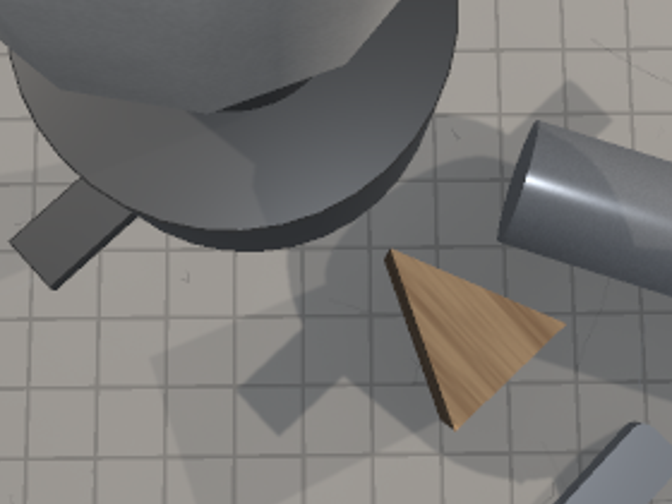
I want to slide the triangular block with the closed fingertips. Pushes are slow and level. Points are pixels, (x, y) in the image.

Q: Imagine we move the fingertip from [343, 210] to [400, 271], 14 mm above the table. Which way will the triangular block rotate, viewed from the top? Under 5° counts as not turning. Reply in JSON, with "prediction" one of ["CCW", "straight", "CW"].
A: {"prediction": "straight"}
